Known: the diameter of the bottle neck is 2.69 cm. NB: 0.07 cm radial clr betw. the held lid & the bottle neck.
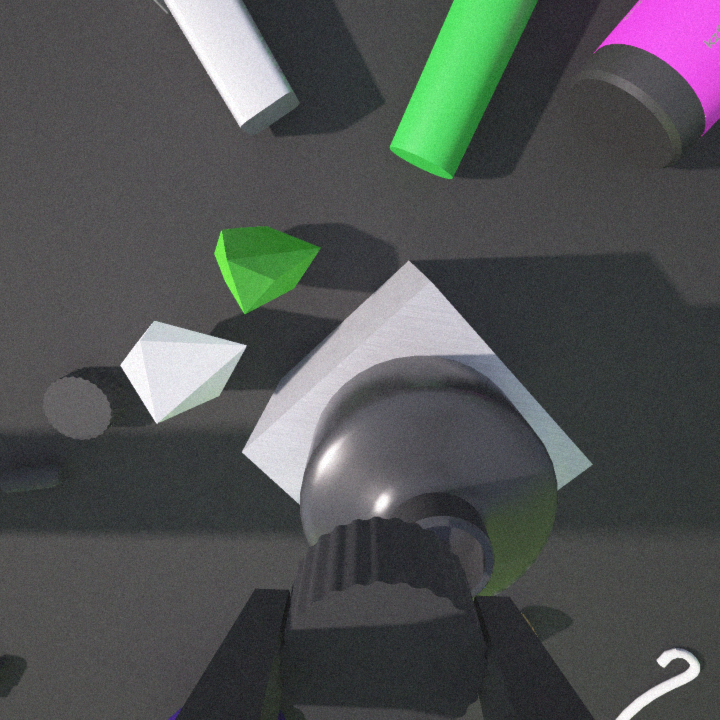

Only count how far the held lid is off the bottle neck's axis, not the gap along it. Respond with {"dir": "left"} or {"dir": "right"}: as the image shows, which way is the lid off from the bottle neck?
{"dir": "left"}
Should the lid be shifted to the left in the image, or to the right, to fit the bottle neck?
It should be shifted to the right.
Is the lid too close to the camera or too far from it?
Too close
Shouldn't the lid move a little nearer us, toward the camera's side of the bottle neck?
No
